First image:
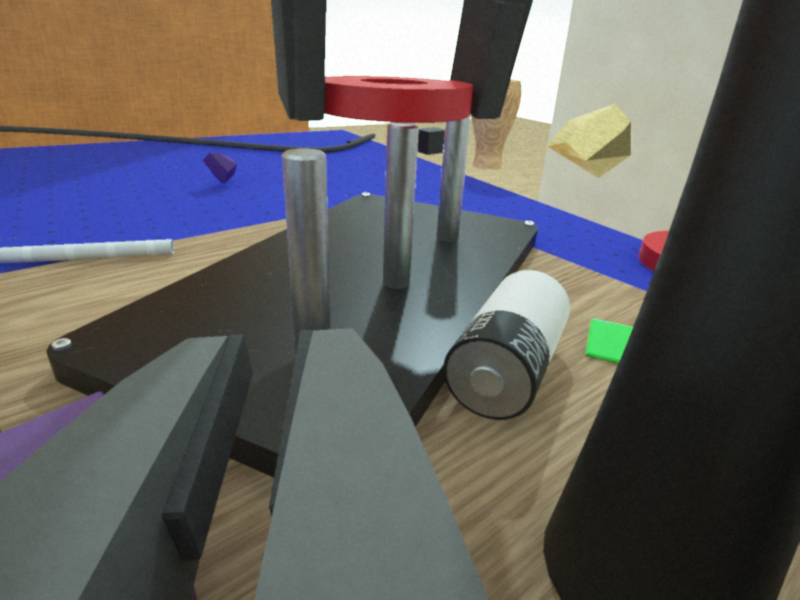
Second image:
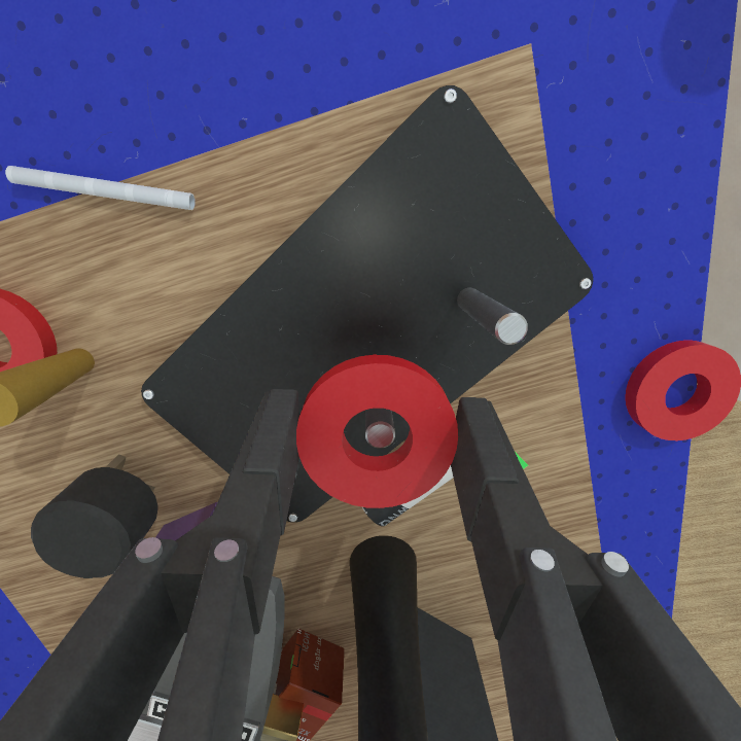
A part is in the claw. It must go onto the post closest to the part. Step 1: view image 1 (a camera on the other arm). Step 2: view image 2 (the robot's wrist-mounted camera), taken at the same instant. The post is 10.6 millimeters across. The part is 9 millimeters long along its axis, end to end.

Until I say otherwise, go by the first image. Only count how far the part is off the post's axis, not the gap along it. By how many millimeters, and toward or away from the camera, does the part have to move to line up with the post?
4.2 mm toward the camera.
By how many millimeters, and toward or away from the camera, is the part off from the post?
4.2 mm away from the camera.
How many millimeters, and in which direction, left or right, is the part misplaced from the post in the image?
3.3 mm, left
